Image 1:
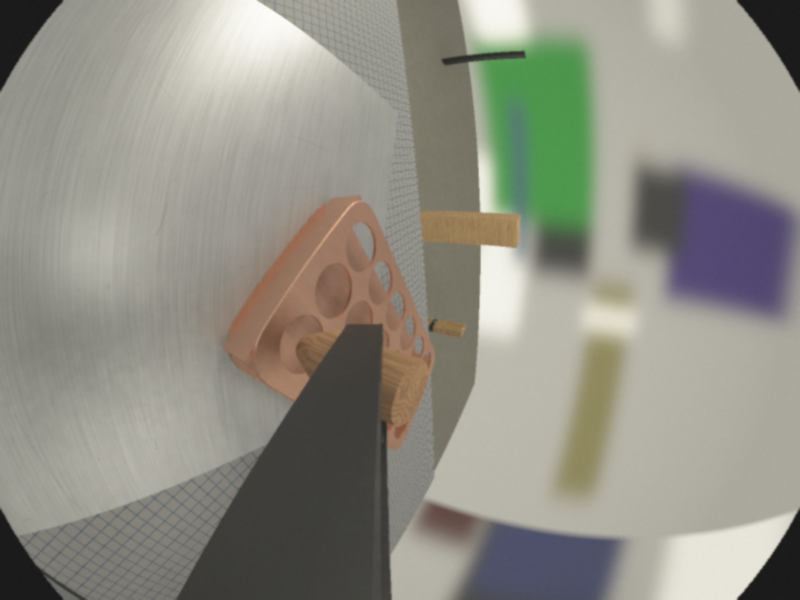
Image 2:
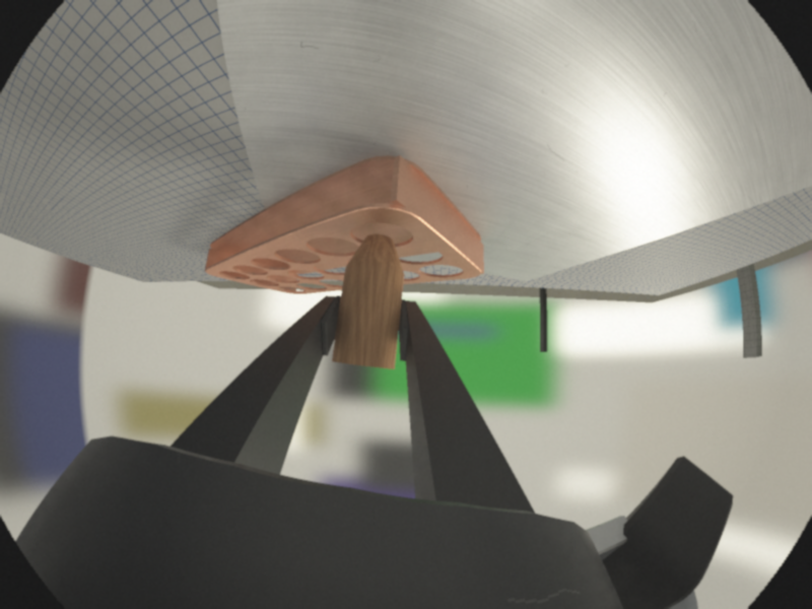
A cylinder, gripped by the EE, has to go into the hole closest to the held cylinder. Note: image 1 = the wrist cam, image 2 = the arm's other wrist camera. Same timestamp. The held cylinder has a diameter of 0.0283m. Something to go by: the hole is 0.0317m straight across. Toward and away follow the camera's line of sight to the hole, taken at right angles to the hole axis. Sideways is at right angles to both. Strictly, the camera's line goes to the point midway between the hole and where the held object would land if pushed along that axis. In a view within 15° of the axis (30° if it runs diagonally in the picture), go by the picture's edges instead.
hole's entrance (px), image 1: (303, 344)
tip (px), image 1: (306, 348)
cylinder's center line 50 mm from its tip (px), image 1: (388, 384)
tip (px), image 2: (379, 240)
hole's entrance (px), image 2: (381, 236)
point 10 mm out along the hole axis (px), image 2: (380, 255)
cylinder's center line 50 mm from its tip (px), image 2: (365, 341)
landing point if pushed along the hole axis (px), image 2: (379, 235)
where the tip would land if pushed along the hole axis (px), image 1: (302, 346)
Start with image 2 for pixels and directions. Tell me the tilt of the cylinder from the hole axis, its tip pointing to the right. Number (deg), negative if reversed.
+3
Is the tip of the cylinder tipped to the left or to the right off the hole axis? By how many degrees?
right, 3°
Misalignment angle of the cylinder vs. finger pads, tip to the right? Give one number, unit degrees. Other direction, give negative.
+3
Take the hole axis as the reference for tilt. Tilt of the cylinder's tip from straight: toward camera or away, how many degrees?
Away, 4°
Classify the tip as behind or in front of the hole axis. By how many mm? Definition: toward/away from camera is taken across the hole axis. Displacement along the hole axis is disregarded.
in front, 0.7 mm
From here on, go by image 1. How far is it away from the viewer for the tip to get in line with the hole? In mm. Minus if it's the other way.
+0.1
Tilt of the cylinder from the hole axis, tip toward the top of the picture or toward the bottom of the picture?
up
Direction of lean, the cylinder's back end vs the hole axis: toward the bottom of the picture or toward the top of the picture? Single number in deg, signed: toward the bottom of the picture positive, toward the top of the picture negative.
+5
